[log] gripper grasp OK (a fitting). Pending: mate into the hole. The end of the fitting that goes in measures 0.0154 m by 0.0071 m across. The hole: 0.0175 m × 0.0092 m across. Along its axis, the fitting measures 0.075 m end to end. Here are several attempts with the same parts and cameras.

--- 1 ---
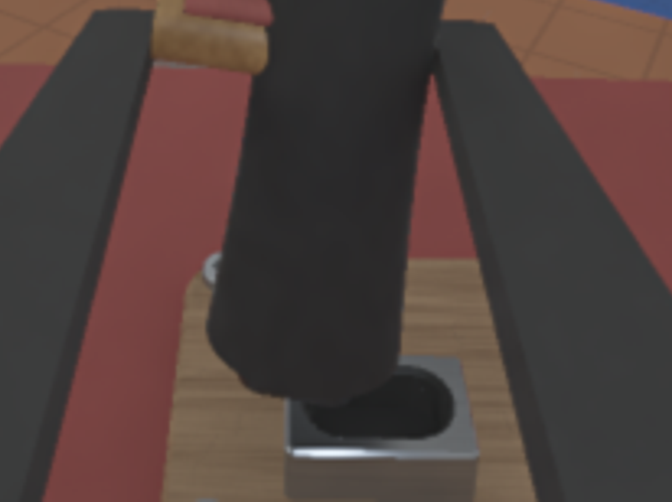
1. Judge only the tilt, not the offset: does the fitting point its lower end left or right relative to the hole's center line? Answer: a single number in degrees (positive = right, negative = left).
-4.8

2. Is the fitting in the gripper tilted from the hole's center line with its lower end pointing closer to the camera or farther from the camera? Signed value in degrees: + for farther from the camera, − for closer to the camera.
-2.8

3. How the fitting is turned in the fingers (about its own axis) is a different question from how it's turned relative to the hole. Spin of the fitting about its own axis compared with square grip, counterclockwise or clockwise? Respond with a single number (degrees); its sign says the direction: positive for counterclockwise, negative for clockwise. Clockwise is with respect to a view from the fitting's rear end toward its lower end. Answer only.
-4.4
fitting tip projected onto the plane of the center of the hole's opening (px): [295, 402]

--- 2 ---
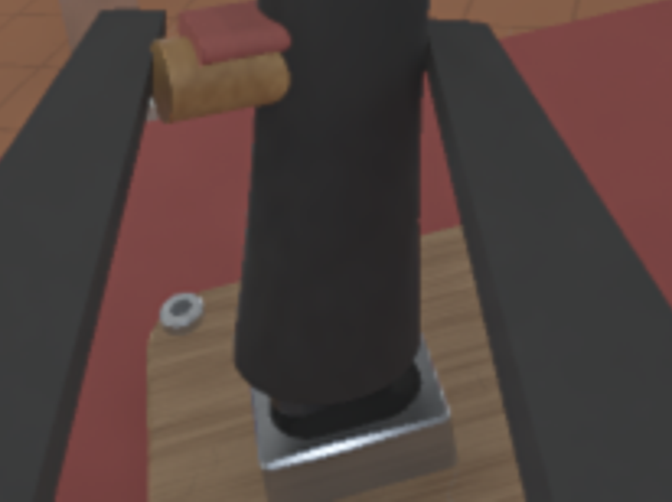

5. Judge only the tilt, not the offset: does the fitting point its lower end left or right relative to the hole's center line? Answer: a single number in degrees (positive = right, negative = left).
-12.0

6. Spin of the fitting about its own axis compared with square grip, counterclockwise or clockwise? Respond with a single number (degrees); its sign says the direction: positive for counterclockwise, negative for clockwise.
23.8
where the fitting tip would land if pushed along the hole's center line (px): [328, 396]

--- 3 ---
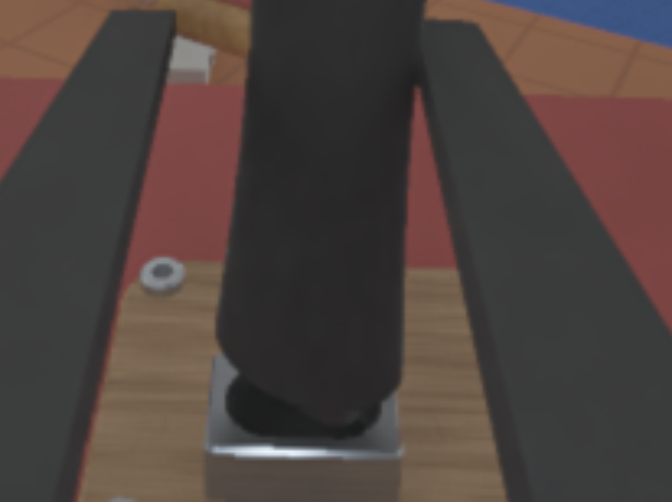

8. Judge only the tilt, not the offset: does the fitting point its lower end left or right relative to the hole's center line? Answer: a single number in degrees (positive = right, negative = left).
-2.0

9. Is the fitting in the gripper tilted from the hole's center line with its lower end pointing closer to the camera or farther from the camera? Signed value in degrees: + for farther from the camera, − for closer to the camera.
-2.0

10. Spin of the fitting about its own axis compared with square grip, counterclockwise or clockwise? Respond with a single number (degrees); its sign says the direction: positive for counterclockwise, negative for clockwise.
-28.3
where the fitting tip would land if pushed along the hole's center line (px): [303, 403]

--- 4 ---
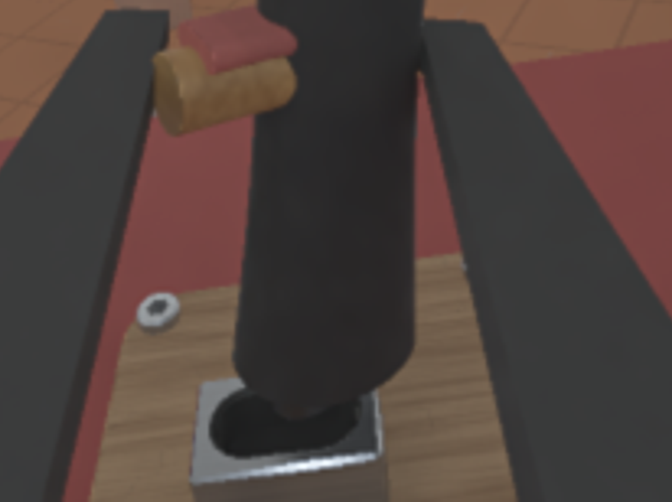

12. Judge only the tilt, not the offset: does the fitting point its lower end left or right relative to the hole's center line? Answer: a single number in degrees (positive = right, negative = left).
-11.3

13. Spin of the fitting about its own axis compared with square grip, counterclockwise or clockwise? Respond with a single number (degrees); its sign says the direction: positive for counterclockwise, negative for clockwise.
31.0
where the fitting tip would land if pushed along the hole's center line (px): [328, 410]

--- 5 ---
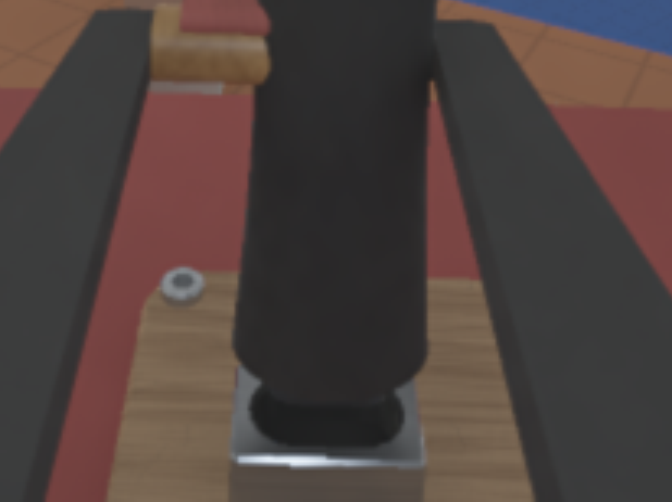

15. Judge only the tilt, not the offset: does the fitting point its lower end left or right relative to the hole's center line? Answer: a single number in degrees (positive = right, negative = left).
0.0

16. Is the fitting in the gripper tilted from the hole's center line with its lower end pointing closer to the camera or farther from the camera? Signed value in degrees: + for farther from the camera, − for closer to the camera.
0.0

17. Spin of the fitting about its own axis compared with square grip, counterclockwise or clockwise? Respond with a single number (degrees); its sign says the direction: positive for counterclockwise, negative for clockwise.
0.0
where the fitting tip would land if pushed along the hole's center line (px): [326, 409]

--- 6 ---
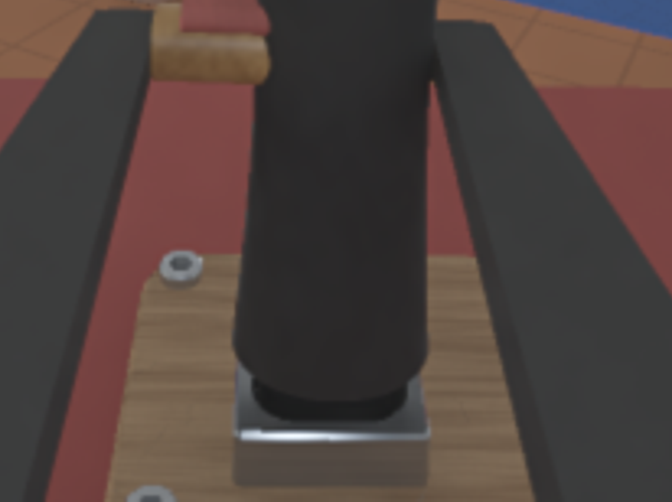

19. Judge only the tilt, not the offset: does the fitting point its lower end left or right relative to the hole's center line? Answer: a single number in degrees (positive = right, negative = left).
-0.5

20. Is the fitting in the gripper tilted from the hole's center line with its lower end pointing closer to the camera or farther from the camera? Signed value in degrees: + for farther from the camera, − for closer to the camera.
0.0

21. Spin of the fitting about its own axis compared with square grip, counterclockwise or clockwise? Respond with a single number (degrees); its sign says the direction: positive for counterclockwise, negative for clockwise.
-0.4
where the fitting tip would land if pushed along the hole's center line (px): [327, 384]

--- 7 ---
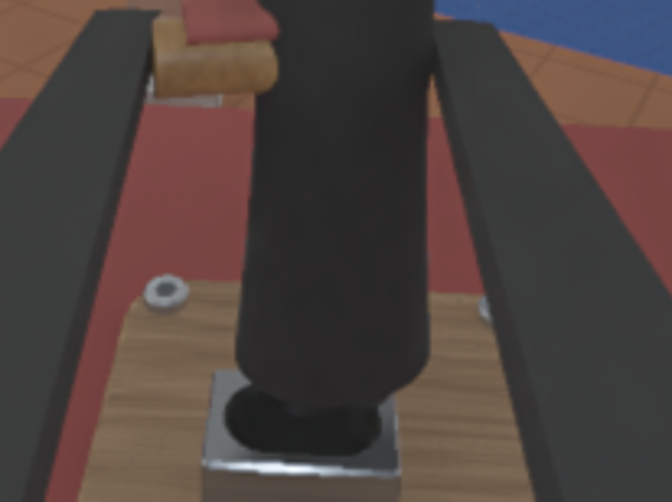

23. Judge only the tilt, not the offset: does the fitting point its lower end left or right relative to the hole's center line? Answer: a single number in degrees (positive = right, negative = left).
0.5

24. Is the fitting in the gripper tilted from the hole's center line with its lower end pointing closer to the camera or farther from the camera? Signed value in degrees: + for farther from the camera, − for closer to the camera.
0.1

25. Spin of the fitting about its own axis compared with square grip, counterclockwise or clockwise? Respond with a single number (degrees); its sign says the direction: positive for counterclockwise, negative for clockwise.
10.6
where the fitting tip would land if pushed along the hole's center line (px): [330, 413]
